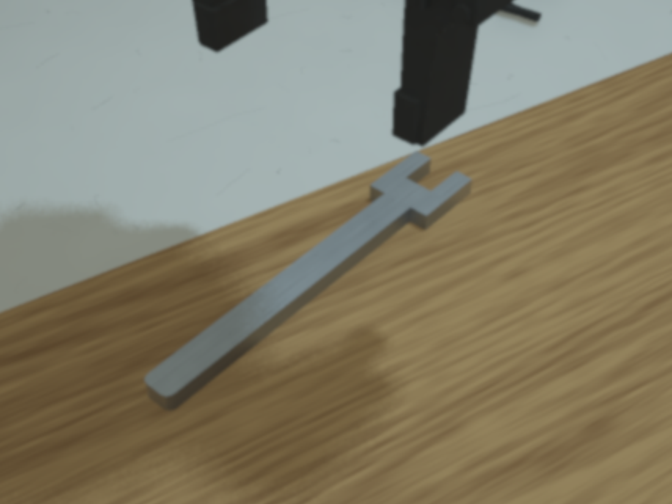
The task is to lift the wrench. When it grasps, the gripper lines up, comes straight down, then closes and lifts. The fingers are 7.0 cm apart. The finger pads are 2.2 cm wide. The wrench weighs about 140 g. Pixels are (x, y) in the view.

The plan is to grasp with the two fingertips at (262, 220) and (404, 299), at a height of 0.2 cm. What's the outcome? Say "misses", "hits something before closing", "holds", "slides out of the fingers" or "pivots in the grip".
holds
